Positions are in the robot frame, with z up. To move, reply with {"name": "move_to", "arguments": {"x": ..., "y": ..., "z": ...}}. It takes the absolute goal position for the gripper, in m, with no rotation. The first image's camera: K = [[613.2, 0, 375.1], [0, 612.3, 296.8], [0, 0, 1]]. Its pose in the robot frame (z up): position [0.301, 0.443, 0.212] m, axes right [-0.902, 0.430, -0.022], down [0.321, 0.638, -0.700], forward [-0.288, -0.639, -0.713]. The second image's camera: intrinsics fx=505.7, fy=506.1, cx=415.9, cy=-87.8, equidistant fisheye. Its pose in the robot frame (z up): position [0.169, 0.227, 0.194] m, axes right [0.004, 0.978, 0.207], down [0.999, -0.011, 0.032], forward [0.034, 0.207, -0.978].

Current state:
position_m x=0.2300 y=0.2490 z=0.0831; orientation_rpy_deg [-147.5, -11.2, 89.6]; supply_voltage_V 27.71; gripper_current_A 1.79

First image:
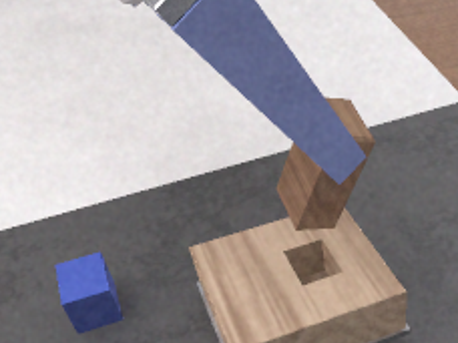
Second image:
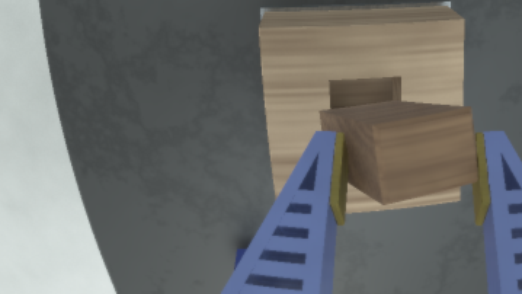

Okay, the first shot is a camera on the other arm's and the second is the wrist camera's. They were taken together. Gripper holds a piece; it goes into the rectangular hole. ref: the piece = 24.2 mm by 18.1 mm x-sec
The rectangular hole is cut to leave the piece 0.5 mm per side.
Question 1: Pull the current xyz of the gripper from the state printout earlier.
x=0.2300 y=0.2490 z=0.0831
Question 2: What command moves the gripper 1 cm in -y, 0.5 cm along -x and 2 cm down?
{"name": "move_to", "arguments": {"x": 0.2250, "y": 0.2390, "z": 0.0631}}
